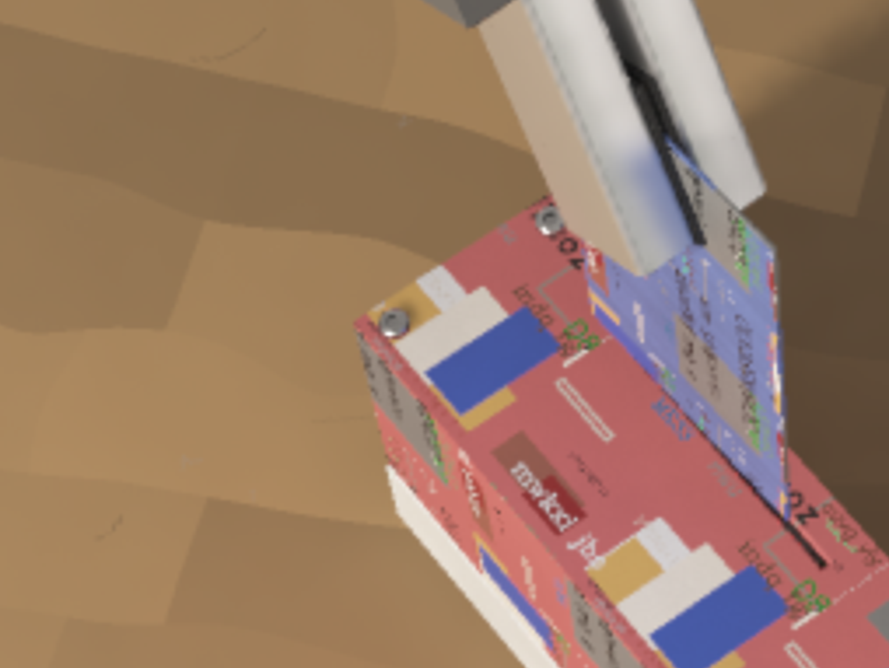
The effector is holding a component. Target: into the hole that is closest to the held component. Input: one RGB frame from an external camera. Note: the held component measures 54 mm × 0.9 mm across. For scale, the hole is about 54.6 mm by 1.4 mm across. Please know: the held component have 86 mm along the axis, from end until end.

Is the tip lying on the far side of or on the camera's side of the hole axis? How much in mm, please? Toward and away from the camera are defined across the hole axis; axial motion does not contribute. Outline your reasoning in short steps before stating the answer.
Tip at (690, 414), hole at (732, 459)
Gap along the axis ≈ 22.5 mm
Pushed straight in, it lands at (695, 476)
Its miss has a component of 14.9 px towards the camera
Scale that way ≈ 4.89 px/mm
Offset = 14.9 / 4.89 = 3.0 mm
Answer: Camera's side, 3.0 mm
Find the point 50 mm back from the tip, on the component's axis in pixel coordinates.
(674, 260)
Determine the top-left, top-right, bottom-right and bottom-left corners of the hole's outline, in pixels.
(640, 361), (647, 357), (825, 559), (819, 563)
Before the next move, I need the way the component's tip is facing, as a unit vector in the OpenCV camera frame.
[0.02, 0.41, 0.91]
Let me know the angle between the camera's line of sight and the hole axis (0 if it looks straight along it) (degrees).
29°
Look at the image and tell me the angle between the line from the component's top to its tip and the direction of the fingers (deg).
26°
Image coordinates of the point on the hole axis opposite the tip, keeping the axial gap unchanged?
(727, 396)
